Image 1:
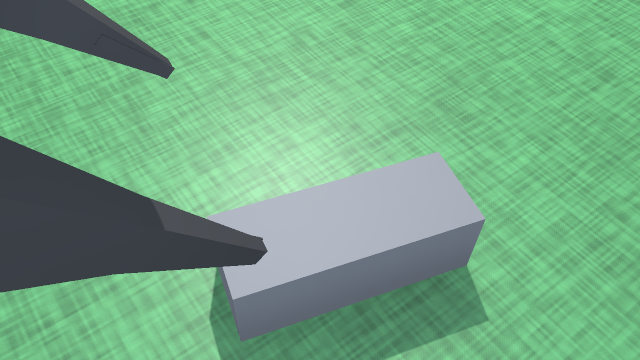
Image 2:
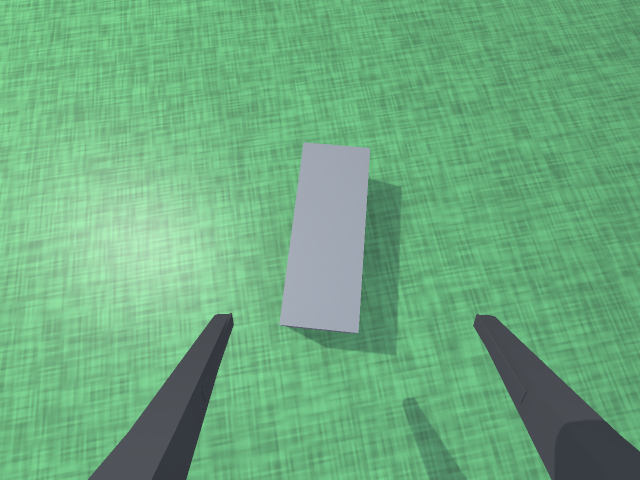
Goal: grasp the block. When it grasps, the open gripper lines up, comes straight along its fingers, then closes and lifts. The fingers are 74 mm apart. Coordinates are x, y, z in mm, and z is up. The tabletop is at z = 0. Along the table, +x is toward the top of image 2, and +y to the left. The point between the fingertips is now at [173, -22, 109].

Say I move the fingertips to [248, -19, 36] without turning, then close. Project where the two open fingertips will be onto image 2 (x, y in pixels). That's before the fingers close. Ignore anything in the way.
[270, 195] and [395, 195]

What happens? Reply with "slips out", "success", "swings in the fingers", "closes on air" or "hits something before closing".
success
